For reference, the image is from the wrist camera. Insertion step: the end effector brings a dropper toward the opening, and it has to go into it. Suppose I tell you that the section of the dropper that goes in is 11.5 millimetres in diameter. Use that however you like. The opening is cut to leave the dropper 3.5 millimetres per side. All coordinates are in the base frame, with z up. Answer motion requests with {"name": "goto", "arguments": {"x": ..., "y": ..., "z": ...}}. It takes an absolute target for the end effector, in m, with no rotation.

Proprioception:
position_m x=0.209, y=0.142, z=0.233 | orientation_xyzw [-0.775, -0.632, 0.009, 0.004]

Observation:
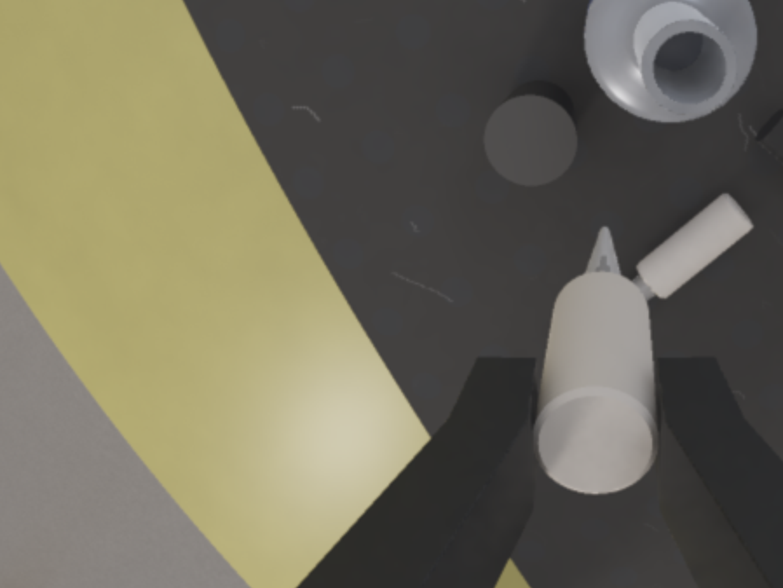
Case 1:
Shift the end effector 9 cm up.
{"name": "goto", "arguments": {"x": 0.209, "y": 0.142, "z": 0.323}}
